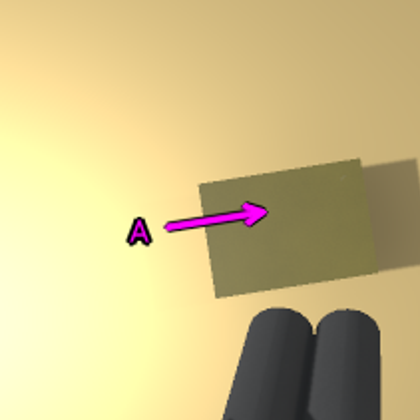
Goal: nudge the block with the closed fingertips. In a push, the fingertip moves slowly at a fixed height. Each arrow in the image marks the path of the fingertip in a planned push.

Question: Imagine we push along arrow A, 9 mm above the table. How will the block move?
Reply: It slides, and turns clockwise by about 10° (seen from above).
